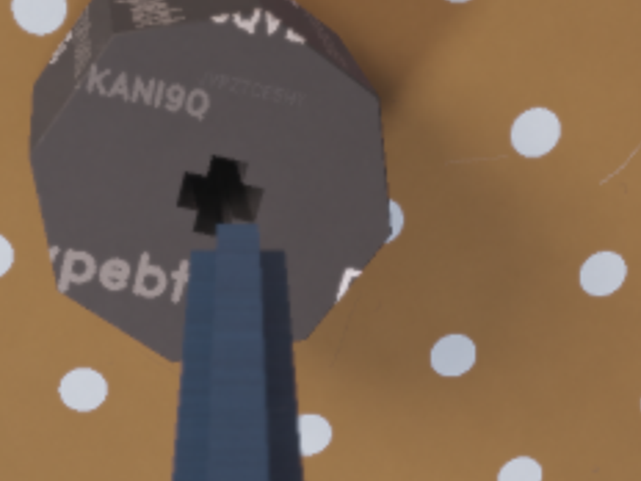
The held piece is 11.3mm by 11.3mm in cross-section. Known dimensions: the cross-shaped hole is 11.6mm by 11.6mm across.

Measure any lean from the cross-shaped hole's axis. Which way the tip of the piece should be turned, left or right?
It should be turned to the left.
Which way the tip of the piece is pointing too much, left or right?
It points too much to the right.
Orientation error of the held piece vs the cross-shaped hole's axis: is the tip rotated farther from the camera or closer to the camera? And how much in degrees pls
farther, 3°
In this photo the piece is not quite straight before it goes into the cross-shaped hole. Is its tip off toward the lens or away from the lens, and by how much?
Away from the lens, 3°
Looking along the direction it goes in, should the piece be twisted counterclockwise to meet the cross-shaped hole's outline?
No.
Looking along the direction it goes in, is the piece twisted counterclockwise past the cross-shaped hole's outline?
Yes.
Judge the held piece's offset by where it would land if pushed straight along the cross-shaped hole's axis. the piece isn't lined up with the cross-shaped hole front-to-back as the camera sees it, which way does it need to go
back, away from the camera
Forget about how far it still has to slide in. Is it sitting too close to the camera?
Yes
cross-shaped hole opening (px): (220, 197)
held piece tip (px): (237, 269)
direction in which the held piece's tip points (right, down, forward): [0.00, -0.45, 0.89]
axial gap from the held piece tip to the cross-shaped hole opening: 35.2 mm
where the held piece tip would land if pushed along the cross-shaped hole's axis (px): (212, 176)
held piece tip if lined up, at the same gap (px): (246, 293)
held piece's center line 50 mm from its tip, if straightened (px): (292, 472)
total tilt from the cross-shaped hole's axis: 6°
